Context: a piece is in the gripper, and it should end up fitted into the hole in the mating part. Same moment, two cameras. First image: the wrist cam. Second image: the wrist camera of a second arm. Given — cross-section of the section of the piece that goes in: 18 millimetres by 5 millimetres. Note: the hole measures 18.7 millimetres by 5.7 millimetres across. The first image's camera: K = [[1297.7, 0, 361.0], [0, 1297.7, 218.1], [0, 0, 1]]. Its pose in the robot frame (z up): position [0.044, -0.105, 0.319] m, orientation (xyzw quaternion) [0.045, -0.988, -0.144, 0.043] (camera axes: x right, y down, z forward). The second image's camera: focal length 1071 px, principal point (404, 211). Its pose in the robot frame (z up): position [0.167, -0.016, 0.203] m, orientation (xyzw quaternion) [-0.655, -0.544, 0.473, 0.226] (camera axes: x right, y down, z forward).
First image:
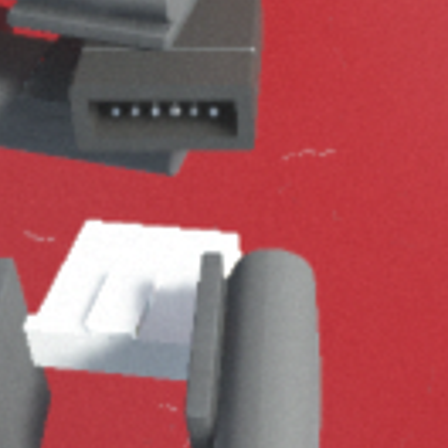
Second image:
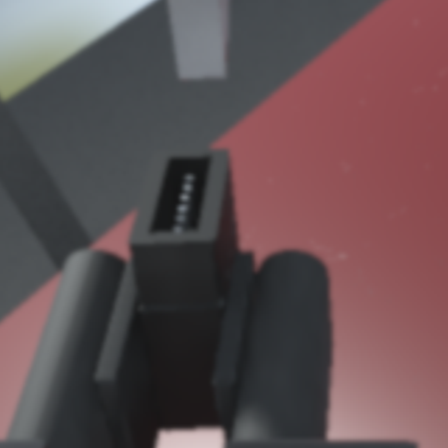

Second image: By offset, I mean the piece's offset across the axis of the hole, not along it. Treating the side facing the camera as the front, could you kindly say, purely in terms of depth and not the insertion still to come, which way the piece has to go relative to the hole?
Toward the front

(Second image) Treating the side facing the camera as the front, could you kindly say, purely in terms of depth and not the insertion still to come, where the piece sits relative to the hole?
Behind it

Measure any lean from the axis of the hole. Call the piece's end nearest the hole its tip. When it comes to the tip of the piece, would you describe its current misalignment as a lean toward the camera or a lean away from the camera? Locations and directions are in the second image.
Away

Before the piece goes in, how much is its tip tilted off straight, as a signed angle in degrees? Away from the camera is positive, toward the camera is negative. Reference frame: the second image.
+10.7°
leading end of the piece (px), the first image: (164, 243)
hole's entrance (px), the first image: (163, 118)
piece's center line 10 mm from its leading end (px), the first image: (139, 299)
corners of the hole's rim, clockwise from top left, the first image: (87, 99), (236, 99), (238, 137), (92, 137)
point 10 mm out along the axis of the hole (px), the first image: (155, 164)
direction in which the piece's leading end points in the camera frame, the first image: [0.16, -0.62, 0.77]
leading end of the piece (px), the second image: (205, 35)
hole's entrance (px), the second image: (182, 192)
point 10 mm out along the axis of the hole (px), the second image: (172, 117)
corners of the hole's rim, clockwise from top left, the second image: (168, 157), (212, 155), (198, 231), (148, 233)
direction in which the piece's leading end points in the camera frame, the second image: [-0.02, 0.75, 0.66]
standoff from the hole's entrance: 1.9 cm
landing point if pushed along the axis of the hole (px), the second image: (222, 183)
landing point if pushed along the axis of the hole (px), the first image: (179, 149)

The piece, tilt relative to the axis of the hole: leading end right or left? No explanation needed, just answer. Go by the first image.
right

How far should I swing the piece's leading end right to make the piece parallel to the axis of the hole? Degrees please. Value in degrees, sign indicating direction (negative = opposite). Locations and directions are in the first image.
-10.1
